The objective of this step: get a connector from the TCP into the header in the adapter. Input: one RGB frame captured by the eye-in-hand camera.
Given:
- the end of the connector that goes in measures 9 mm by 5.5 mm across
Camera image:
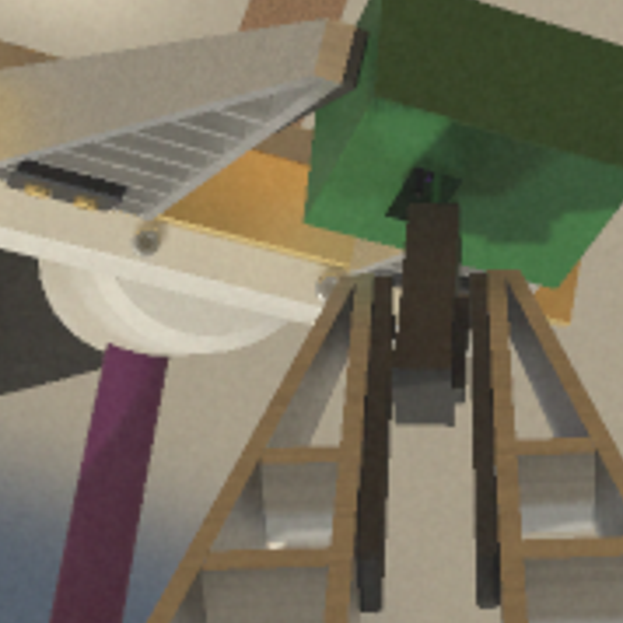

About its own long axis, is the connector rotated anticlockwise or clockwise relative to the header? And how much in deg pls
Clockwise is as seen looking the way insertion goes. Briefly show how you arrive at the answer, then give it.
Across its tip, its midline runs from (410, 226) to (461, 227)
Matched to the header, that would run from (412, 220) to (459, 233)
So it's rolled about 24° anticlockwise
Final answer: Anticlockwise, 24 degrees
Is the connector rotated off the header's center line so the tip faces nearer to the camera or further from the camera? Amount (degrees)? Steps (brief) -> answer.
If it were straight, the connector would be seen about 52° from end-on
It's seen about 54° from end-on
Its tail end leans 54 - 52 = 2° further from the camera, so its tip points nearer to the camera
Final answer: Nearer, 2 degrees
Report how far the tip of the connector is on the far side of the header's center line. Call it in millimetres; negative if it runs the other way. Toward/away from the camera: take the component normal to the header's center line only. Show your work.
Tip at (435, 226), header at (423, 198)
Gap along the axis ≈ 3.7 mm
Pushed straight in, it lands at (436, 199)
Its miss has a component of 1.1 px further from the camera
Scale that way ≈ 5.75 px/mm
Offset = 1.1 / 5.75 = 0.2 mm
Final answer: 0.2
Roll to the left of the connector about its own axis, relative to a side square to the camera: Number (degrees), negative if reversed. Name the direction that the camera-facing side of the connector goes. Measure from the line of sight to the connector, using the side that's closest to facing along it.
5
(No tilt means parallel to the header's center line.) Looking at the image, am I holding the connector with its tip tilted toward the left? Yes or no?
No
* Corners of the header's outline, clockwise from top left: (414, 166), (463, 179), (431, 228), (384, 215)
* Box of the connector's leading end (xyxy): [409, 200, 461, 251]
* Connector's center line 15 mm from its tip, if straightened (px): (432, 347)
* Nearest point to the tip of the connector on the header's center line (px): (422, 225)
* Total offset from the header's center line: 1.5 mm
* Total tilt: 3 degrees
